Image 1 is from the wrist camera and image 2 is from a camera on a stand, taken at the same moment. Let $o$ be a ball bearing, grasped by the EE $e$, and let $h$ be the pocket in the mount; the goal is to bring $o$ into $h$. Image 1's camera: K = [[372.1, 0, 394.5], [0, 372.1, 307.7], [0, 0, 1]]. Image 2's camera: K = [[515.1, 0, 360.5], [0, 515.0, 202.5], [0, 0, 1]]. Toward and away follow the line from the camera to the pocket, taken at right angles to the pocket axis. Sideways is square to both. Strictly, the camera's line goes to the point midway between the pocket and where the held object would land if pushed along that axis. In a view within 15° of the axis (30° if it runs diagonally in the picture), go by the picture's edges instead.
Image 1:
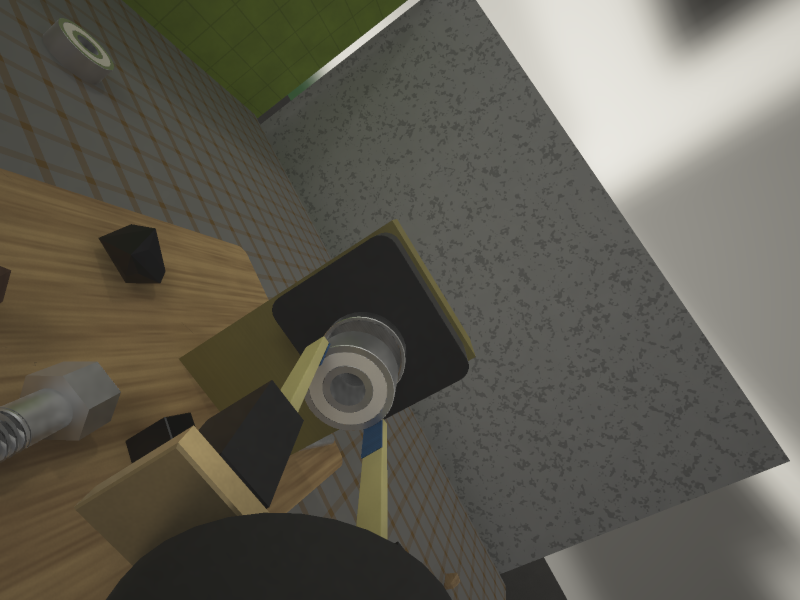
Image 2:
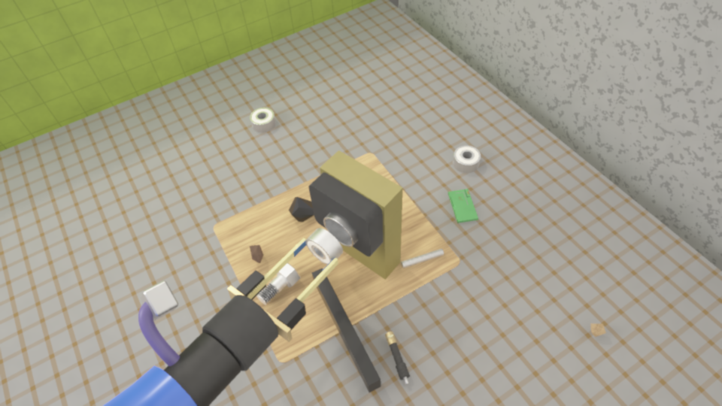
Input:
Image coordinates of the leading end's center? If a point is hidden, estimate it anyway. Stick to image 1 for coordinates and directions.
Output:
[355, 371]
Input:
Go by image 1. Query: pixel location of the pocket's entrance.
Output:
[361, 359]
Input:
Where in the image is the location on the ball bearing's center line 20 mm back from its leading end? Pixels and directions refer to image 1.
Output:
[347, 389]
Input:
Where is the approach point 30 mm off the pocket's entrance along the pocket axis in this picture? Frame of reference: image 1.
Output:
[350, 382]
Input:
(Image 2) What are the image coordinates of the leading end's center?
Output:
[329, 241]
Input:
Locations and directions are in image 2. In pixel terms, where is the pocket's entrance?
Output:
[338, 232]
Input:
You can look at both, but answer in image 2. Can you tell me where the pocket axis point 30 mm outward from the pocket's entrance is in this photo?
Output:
[322, 248]
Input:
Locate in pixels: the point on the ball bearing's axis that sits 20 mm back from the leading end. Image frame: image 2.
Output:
[318, 252]
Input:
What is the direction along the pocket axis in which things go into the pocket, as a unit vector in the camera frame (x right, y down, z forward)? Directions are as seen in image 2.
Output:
[0.63, -0.64, 0.44]
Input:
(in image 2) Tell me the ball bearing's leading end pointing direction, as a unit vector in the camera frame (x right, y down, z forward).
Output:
[0.63, -0.64, 0.44]
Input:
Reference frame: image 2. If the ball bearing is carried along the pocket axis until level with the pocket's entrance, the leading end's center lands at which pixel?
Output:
[338, 232]
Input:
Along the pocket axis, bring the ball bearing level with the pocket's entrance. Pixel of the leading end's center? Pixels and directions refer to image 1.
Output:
[361, 359]
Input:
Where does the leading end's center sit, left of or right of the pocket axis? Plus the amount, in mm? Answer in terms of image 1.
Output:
0.0 mm
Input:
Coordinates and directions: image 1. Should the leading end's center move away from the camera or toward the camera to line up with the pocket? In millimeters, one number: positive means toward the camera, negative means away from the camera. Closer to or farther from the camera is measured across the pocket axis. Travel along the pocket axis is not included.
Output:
0.0
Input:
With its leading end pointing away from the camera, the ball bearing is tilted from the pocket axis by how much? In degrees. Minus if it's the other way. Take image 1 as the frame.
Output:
-0.1
